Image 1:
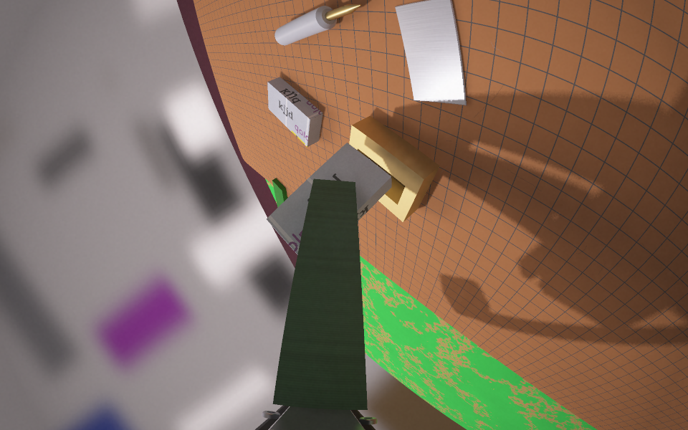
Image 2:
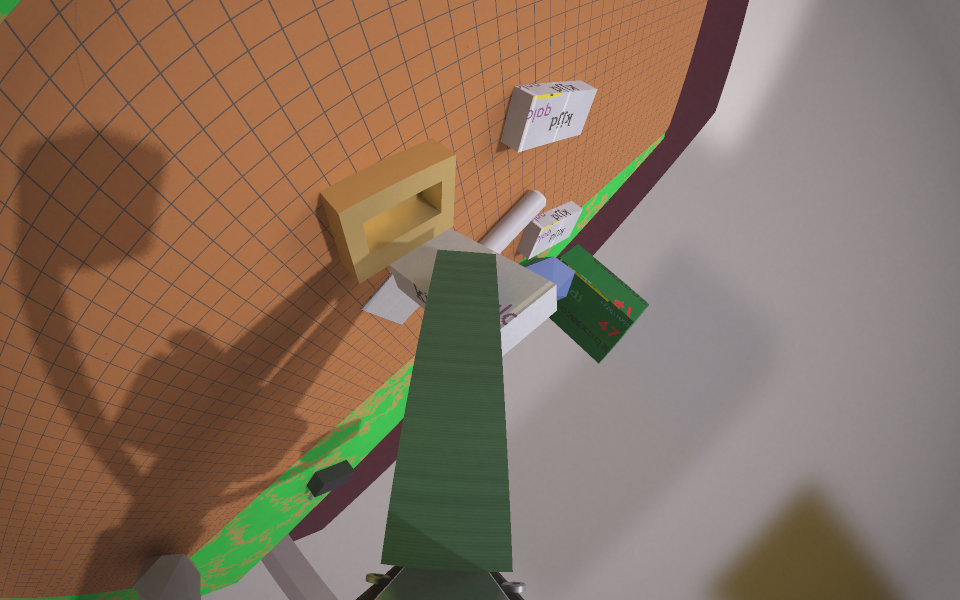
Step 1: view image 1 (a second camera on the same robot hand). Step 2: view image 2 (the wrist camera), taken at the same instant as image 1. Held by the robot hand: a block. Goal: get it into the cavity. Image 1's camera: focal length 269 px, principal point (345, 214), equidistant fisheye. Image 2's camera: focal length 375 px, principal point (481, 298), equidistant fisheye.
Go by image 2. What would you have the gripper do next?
Swing the block's back end 8 degrees down in the image and 18 degrees farther from the camera, pivoting on its tip. Shift the block 0.006 m up in the image and 0.013 m closer to the camera. Then guide it straight in.
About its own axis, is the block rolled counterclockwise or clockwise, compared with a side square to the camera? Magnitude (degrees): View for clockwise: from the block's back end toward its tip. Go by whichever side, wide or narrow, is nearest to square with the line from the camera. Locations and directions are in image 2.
clockwise, 32 degrees
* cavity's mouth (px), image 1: (377, 176)
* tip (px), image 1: (369, 164)
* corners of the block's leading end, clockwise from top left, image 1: (347, 142), (391, 176), (391, 187), (350, 154)
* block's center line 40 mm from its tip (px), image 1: (304, 227)
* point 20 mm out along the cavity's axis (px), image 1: (349, 196)
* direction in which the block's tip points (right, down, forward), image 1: [0.71, -0.70, 0.12]
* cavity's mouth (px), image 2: (405, 217)
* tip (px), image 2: (423, 257)
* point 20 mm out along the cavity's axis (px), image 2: (442, 251)
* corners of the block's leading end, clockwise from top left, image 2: (389, 264), (449, 228), (455, 251), (397, 287)
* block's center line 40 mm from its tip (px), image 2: (501, 307)
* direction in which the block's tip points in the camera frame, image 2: [-0.66, -0.44, 0.61]
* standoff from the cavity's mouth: 0.009 m
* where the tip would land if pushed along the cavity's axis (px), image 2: (409, 243)
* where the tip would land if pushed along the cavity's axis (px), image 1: (382, 156)
